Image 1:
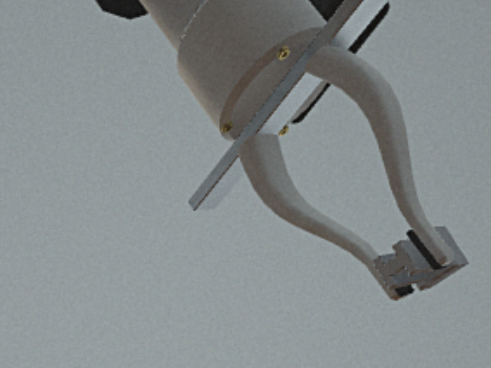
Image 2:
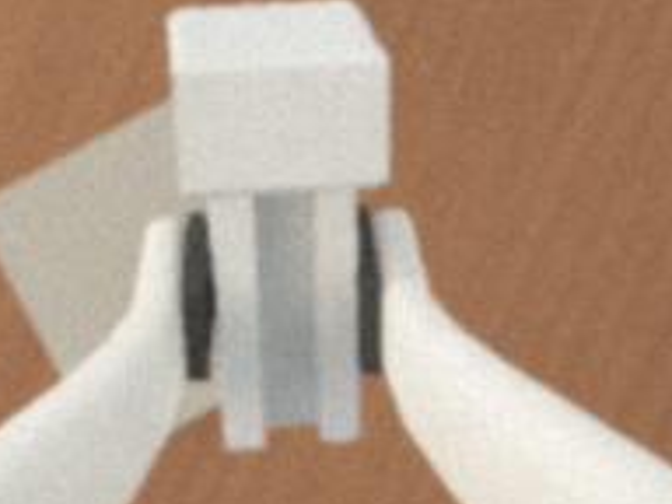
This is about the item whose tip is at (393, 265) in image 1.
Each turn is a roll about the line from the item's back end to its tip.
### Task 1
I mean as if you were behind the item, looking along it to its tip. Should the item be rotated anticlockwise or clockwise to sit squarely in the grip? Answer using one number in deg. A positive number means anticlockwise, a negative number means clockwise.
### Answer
-4
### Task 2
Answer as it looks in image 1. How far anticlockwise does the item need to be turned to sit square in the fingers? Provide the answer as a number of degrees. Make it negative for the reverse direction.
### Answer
4
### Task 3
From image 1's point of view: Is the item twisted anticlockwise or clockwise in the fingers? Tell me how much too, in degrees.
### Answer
Clockwise, 4°
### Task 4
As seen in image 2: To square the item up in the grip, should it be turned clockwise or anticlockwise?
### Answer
Clockwise
